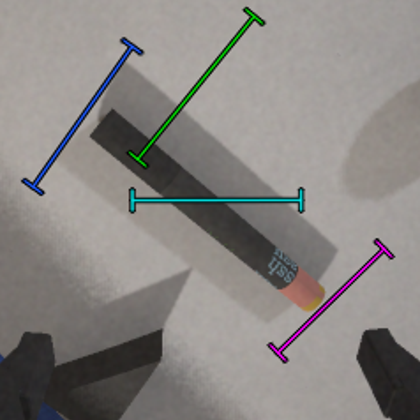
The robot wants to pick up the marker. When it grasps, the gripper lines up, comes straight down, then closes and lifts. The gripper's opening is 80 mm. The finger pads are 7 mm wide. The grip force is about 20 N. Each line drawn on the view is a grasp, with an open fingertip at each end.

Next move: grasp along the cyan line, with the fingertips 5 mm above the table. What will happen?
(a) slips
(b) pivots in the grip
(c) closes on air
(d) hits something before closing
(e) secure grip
e
